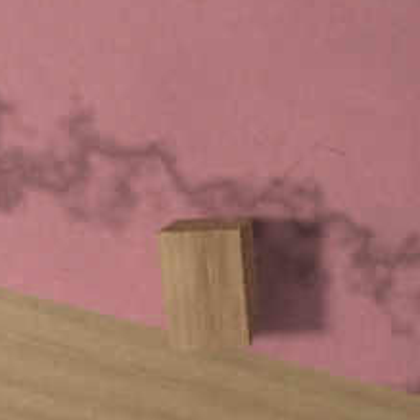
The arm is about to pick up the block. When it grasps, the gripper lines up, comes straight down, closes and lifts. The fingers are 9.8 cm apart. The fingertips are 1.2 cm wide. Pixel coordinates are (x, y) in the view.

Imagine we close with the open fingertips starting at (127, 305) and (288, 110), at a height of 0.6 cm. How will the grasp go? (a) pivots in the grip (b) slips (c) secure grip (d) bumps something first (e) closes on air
b
